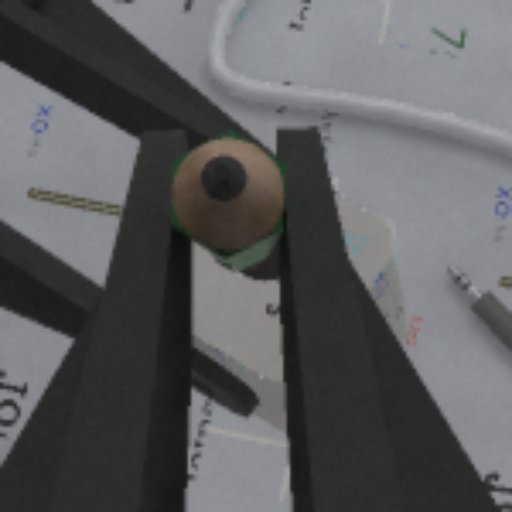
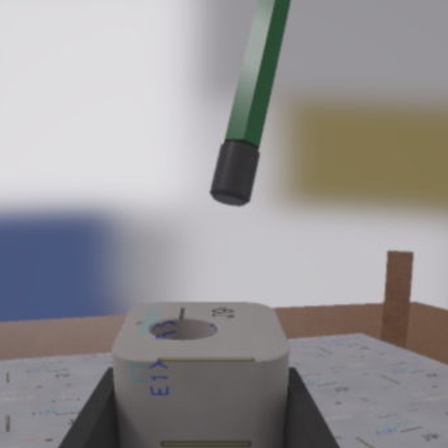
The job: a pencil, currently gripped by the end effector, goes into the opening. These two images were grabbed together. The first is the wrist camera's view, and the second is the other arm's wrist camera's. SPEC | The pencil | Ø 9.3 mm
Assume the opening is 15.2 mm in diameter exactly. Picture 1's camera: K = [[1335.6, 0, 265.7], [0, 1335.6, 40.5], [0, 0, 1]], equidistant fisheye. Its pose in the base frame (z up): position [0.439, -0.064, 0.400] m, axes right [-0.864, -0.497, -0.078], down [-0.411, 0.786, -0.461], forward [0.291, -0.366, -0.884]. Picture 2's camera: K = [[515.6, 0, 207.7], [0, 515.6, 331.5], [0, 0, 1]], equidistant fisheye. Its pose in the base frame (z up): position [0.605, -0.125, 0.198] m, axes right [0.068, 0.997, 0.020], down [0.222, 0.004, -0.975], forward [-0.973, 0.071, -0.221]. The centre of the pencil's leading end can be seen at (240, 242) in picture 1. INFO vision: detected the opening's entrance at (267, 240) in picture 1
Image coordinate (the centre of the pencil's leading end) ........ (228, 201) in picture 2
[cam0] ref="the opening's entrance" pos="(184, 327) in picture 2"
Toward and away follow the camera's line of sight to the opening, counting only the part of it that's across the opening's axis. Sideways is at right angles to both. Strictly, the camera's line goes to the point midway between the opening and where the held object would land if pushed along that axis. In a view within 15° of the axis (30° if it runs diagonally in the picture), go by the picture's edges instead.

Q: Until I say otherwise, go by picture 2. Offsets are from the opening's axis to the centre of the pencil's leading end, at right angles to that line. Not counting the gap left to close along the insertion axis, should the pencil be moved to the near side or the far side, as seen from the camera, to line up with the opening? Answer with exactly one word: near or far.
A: near
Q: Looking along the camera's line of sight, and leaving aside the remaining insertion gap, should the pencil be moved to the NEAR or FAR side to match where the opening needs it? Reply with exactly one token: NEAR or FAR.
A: NEAR
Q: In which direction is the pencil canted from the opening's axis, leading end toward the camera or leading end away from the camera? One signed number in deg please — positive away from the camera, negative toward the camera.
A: -20.4
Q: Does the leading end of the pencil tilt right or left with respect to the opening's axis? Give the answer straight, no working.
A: left
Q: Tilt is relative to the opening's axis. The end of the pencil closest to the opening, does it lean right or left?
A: It leans left.
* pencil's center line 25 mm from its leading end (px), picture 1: (239, 237)
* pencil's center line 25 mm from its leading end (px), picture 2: (250, 103)
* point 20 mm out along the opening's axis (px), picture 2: (182, 237)
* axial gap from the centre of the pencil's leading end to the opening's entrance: 27.2 mm
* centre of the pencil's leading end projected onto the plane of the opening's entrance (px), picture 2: (227, 318)
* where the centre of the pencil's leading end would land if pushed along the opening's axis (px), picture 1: (268, 303)
